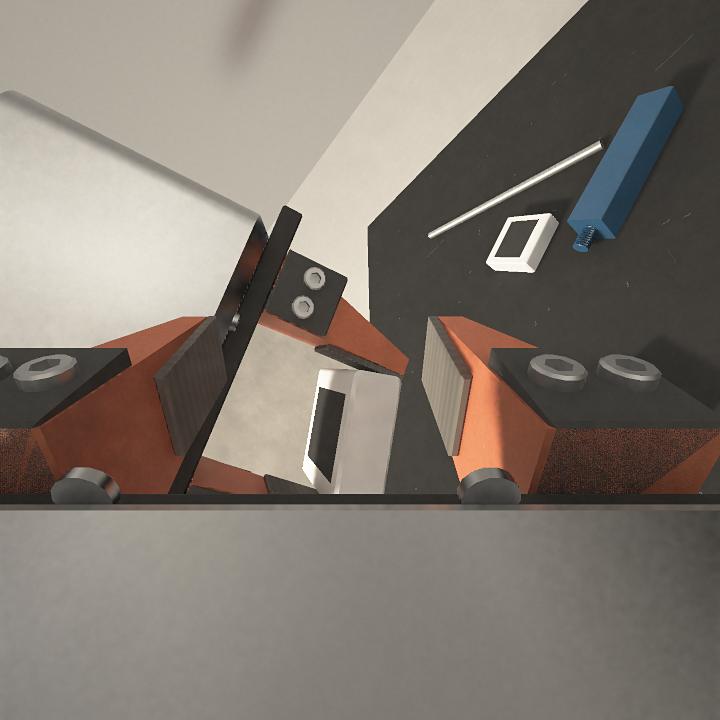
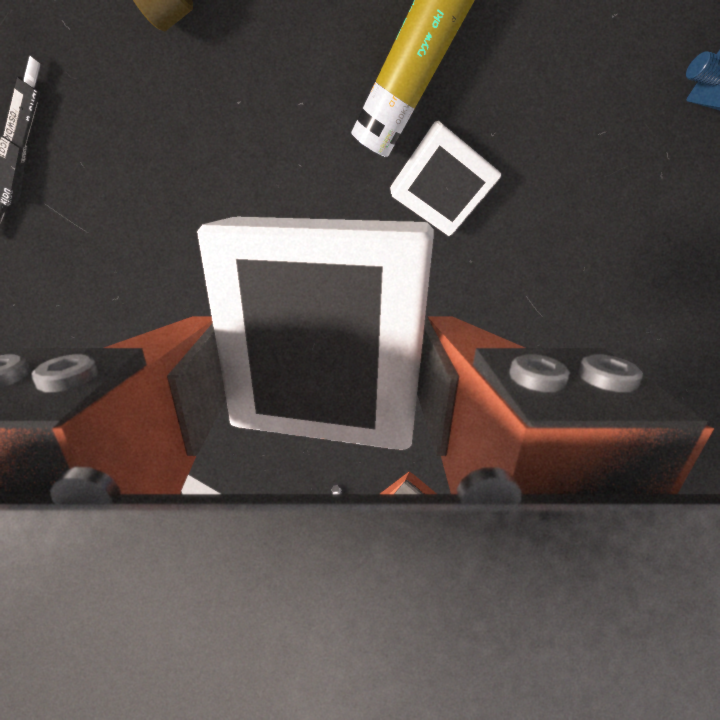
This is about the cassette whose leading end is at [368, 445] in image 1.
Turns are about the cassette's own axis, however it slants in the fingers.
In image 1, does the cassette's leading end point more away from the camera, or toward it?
Toward
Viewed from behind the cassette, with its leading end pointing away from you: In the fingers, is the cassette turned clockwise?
Yes
